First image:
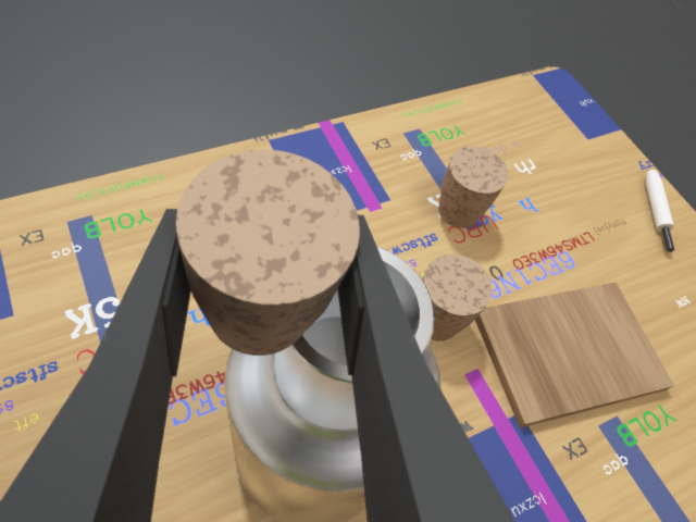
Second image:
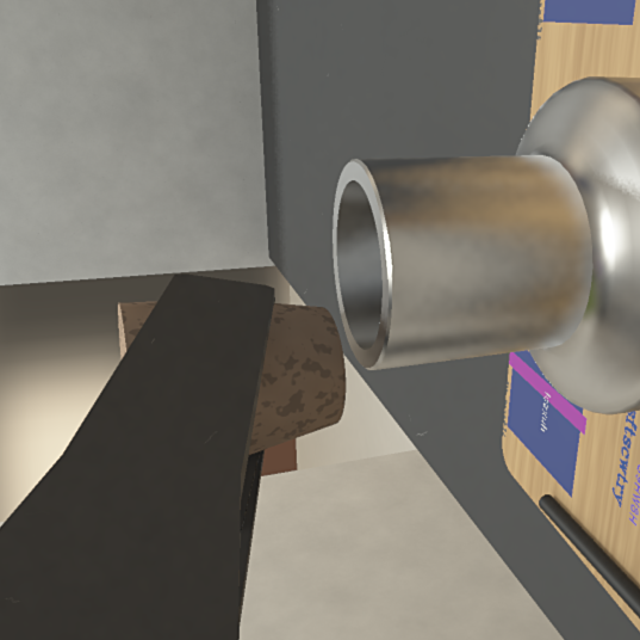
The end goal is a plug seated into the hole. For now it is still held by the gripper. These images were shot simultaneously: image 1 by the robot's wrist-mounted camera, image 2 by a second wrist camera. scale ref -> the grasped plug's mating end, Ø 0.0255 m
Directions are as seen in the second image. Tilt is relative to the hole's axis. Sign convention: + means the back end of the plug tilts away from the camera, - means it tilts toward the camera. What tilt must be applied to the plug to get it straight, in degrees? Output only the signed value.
+4
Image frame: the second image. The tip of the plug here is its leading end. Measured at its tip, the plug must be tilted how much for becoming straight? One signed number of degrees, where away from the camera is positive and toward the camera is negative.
-4°
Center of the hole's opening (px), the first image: (357, 307)
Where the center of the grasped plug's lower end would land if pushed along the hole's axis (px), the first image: (259, 314)
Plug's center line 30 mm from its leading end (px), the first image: (269, 226)
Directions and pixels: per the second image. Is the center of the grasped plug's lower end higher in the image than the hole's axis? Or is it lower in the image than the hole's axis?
Lower
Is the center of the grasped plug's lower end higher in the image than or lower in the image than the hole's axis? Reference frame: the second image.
Lower
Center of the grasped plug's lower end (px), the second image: (326, 365)
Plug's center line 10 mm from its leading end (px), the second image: (268, 372)
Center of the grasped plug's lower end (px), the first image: (259, 306)
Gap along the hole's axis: 3.6 mm
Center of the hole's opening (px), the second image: (357, 265)
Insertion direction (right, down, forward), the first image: [-0.13, 0.52, 0.84]
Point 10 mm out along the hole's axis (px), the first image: (365, 283)
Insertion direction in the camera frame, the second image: [0.93, -0.09, 0.37]
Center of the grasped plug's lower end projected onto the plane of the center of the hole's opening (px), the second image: (347, 362)
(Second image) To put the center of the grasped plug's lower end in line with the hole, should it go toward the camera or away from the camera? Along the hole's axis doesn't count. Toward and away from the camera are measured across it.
Toward
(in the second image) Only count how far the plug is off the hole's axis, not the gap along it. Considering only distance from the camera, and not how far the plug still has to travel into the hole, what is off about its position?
It is too far from the camera
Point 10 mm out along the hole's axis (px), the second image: (293, 270)
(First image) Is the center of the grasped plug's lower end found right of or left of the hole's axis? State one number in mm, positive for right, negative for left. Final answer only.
-19.7
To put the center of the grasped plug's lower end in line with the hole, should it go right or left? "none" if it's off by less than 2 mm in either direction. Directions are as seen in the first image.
Right
